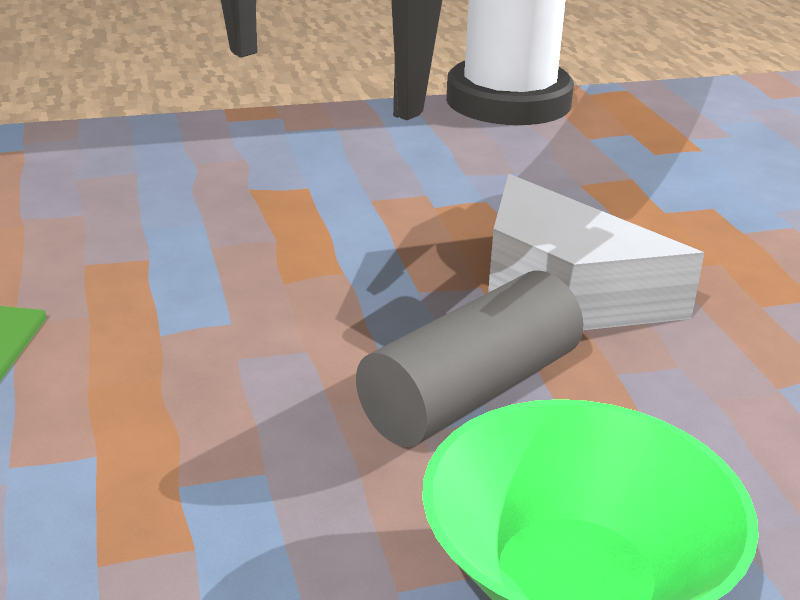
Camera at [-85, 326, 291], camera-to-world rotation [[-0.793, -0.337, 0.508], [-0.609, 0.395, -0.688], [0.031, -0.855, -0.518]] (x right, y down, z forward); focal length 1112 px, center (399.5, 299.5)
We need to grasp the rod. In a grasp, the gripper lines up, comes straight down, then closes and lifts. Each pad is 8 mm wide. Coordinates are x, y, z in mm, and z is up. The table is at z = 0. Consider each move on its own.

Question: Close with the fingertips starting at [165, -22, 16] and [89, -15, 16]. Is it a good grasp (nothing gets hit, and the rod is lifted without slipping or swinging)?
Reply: Yes.

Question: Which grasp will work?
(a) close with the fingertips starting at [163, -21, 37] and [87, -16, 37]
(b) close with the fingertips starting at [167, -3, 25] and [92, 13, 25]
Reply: (b)

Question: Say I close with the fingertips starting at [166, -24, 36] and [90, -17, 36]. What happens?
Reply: It slips out of the fingers as they lift.

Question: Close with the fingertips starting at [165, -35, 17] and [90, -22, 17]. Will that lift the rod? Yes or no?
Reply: Yes

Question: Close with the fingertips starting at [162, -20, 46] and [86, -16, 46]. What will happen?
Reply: The fingers miss it, and close on air.
